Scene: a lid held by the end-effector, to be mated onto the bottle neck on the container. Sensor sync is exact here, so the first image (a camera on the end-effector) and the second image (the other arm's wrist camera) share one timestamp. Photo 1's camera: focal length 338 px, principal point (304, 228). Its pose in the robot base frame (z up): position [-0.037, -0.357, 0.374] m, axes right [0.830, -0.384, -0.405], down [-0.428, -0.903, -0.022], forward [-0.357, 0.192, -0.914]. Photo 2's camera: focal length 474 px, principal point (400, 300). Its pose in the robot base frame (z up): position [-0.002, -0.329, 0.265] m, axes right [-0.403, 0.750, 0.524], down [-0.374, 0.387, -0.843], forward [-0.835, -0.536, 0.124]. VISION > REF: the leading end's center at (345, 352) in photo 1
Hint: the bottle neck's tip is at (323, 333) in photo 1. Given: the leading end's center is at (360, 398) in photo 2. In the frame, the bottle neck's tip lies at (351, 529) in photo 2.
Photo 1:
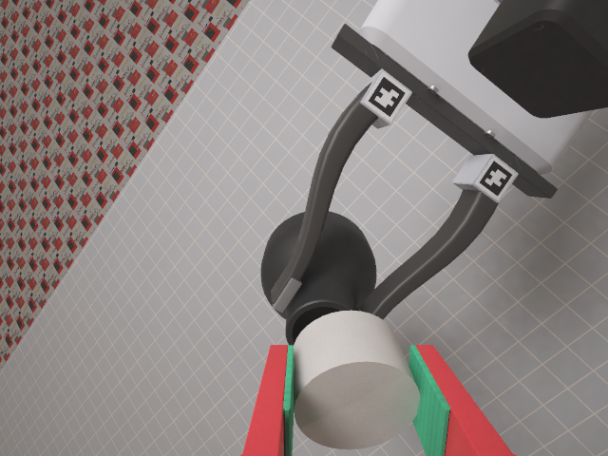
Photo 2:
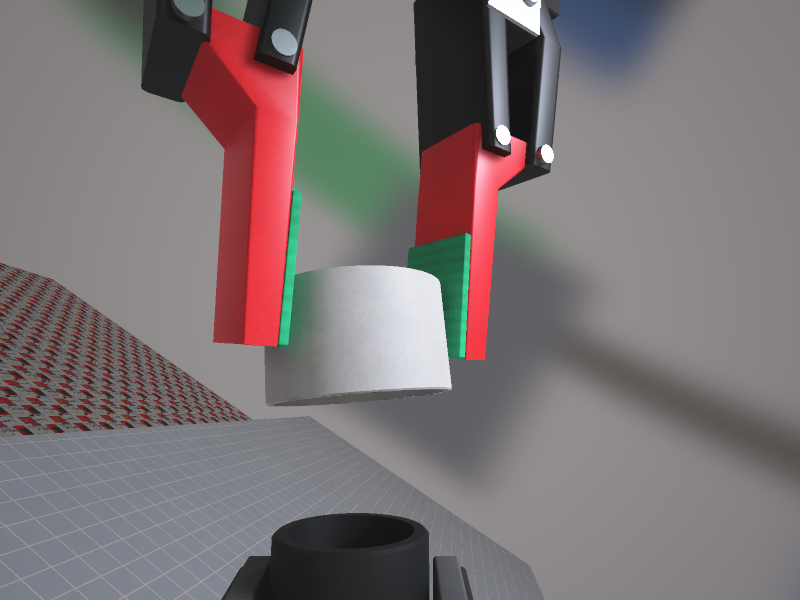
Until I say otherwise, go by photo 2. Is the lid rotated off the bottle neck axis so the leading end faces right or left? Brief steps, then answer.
Leading end at (360, 398)
20 mm back along its center line: (354, 304)
If it were straight, that would be at (362, 303)
The difference has a component of 7.7 px left
At about 4.65 px/mm, that's 7.7 / 4.65 = 1.7 mm
Its back end leans asin(1.7 / 20) = 5° that way, so its leading end points right
So: Right
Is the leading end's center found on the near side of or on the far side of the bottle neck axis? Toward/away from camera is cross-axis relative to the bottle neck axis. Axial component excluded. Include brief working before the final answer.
Photo 2: leading end at (360, 398), bottle neck at (351, 529)
Photo 1: leading end at (345, 352), bottle neck at (323, 333)
Let g be the gap along the axis, d the offset away from photo 2's camera, and s the offset to the right in photo 2
s ≈ 1.4 mm
In photo 2 it looks 24.3 mm out along the axis: 0.97 g + 0.23 d = 24.3
In photo 1 it looks 7.1 mm across the axis (right is positive): -0.55 d - 0.83 s = 7.1
Solving: g = 28.6 mm, d = -15.0 mm
So: Near side
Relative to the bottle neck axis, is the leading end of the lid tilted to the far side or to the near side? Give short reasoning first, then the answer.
If it were straight, the lid would be seen about 91° from end-on
It's seen about 93° from end-on
Its back end leans 93 - 91 = 2° to the far side, so its leading end points to the near side
So: Near side
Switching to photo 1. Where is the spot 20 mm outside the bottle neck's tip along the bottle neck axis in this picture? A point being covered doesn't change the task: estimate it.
(326, 365)
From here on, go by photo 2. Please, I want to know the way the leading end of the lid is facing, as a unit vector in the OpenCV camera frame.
[0.09, 0.97, -0.24]
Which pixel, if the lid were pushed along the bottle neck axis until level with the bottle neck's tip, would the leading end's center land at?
(357, 549)
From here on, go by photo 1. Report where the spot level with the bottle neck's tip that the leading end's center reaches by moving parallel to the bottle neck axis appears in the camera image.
(337, 307)
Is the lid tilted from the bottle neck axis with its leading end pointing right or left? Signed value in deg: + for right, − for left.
-3
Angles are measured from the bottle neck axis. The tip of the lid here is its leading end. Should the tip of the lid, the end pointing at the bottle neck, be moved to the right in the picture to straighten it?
Yes
